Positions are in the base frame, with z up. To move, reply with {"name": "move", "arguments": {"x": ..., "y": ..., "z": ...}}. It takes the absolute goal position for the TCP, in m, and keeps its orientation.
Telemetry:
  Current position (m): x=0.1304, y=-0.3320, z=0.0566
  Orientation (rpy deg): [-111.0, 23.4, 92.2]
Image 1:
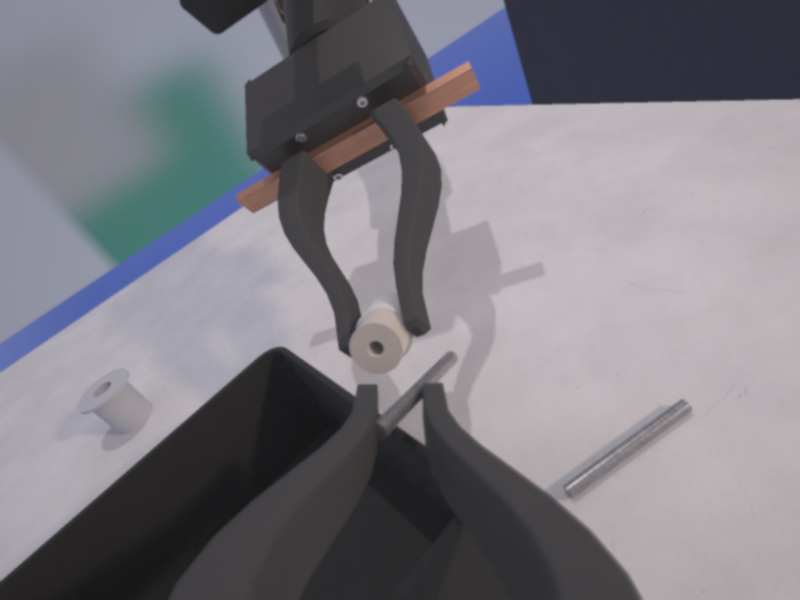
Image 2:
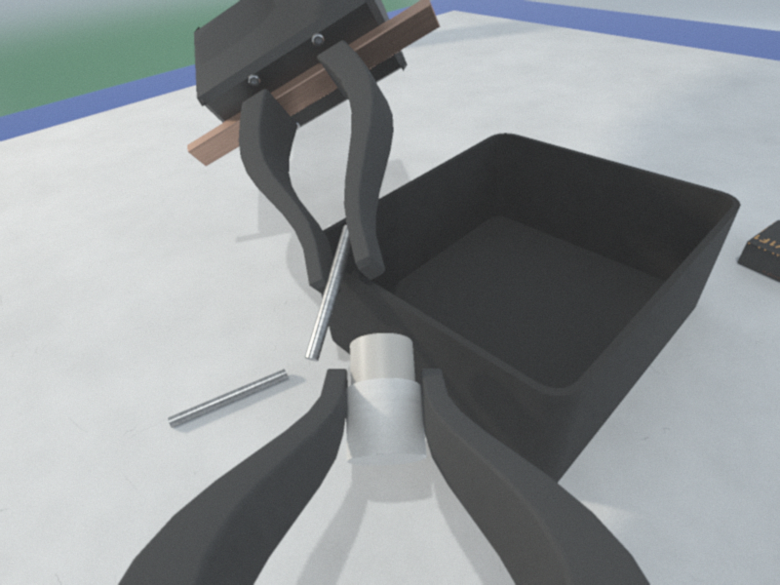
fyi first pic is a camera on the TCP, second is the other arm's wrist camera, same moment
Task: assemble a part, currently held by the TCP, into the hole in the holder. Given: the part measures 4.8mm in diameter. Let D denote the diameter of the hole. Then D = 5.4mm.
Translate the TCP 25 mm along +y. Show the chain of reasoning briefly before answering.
Now at x=0.1304, y=-0.3320, z=0.0566
Move by x=0.0000, y=0.0250, z=0.0000
x: 0.1304 + 0.0000 = 0.1304
y: -0.3320 + 0.0250 = -0.3070
z: 0.0566 + 0.0000 = 0.0566
Final answer: {"name": "move", "arguments": {"x": 0.1304, "y": -0.3070, "z": 0.0566}}
